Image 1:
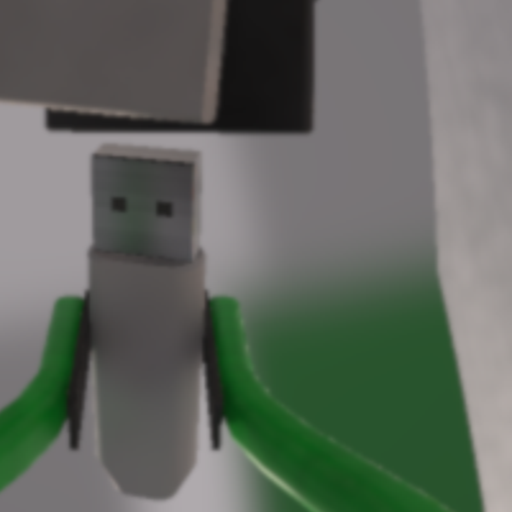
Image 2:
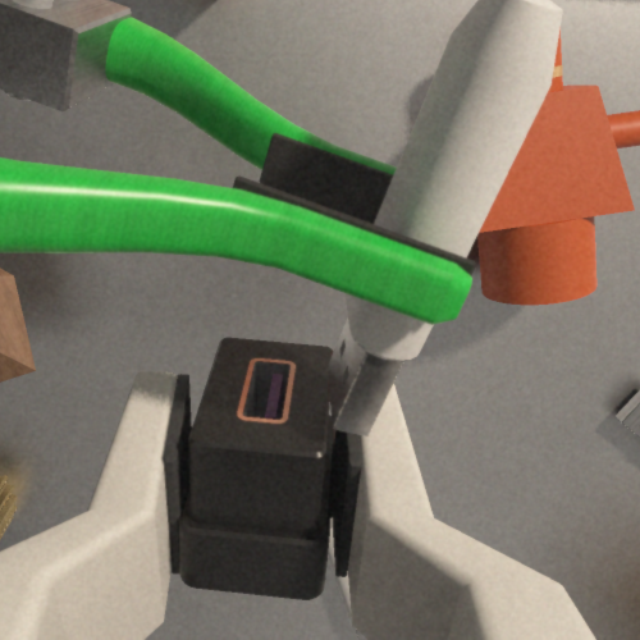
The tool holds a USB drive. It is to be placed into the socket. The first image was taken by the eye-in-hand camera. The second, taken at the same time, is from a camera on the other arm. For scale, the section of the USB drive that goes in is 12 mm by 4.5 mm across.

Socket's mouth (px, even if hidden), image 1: x=184, y=128
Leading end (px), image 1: x=146, y=152
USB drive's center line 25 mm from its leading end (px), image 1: x=146, y=341
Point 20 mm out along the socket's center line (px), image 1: x=183, y=326
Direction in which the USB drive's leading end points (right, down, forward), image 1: [0.00, -0.93, -0.36]
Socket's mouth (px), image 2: x=267, y=389
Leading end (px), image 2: x=346, y=400
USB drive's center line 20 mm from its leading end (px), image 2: x=405, y=267
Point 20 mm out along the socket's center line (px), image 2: x=273, y=253
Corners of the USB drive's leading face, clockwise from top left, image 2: x=326, y=366, x=359, y=374, x=368, y=438, x=331, y=430
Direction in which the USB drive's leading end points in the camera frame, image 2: [-0.29, 0.80, 0.52]
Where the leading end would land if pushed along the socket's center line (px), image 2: x=344, y=421
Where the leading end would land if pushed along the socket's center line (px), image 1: x=146, y=123

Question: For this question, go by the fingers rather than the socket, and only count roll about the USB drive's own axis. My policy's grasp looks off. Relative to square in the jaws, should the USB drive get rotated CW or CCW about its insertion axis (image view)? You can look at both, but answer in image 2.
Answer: CW

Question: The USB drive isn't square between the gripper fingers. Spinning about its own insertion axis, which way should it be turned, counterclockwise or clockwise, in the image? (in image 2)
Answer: clockwise

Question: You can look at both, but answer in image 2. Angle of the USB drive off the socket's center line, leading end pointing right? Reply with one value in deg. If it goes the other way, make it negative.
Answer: -14

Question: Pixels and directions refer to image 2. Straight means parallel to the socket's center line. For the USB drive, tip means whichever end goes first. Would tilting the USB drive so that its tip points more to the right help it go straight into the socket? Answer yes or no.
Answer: yes

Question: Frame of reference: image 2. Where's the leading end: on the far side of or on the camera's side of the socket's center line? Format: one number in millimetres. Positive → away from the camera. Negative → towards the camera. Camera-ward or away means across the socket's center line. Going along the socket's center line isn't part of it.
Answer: -5.5

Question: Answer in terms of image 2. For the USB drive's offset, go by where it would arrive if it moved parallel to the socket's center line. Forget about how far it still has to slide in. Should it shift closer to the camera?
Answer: No

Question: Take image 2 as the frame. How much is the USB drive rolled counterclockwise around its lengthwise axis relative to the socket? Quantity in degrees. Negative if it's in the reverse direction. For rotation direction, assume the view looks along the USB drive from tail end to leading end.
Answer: 7

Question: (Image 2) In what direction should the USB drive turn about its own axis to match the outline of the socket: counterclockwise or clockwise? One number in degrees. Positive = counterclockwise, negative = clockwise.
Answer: -7

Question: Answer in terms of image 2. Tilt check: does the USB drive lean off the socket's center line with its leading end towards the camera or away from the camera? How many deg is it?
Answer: 3° away
